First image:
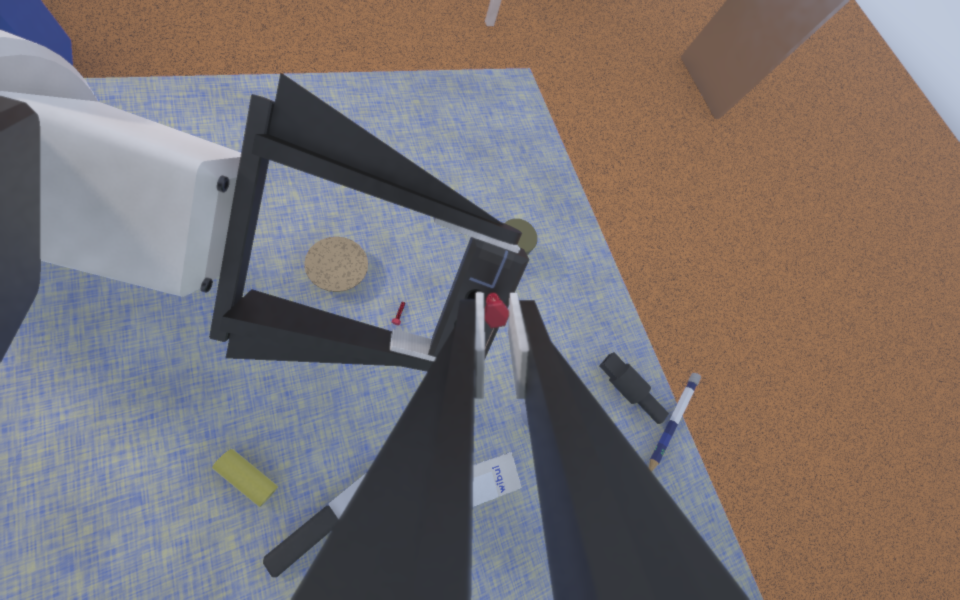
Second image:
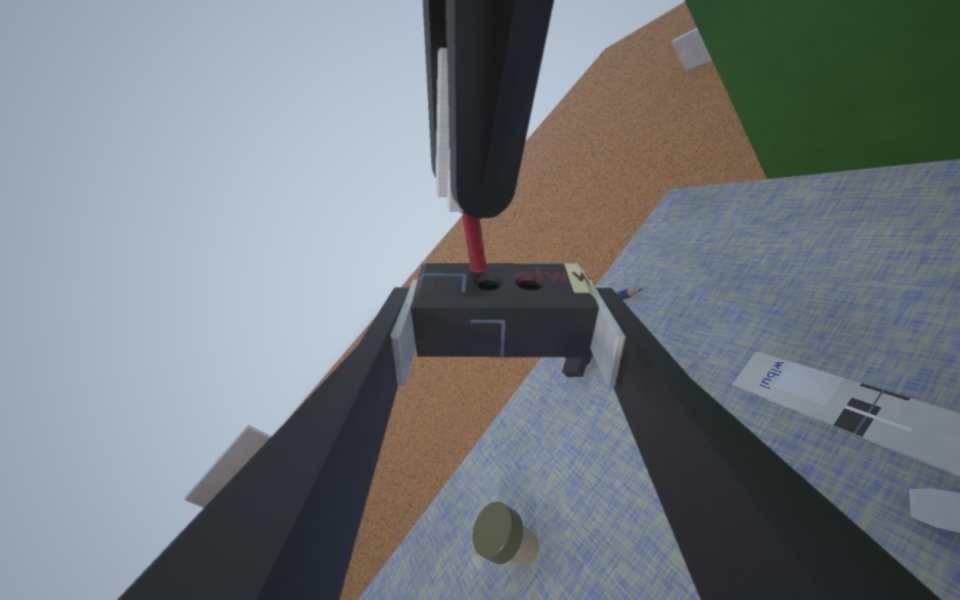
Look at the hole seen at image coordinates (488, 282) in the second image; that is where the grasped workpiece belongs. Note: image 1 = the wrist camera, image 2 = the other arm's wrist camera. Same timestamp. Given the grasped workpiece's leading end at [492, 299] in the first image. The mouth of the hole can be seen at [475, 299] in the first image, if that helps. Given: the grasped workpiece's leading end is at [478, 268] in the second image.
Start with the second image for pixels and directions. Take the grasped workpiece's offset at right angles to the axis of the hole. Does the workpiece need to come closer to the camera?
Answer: Yes.
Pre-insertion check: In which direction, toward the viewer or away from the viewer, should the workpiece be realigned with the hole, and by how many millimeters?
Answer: Toward the viewer, 5.9 mm
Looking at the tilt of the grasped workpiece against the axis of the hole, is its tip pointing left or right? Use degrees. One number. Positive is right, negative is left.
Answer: 7
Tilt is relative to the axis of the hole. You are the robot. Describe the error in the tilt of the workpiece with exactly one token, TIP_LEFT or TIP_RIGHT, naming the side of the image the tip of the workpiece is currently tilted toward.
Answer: TIP_RIGHT
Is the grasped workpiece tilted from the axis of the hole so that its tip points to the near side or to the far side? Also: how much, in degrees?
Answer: 2° to the far side
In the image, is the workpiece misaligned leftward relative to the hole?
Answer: Yes
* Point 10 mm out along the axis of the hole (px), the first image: [475, 308]
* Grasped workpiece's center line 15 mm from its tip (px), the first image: [494, 308]
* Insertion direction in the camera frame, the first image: [-0.01, -0.34, 0.94]
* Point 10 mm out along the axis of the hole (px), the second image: [488, 251]
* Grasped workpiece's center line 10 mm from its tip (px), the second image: [474, 238]
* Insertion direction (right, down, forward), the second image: [0.00, 0.81, 0.58]
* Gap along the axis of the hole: 1.2 mm
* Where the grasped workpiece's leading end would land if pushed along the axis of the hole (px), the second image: [478, 271]
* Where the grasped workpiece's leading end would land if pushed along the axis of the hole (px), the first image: [492, 298]
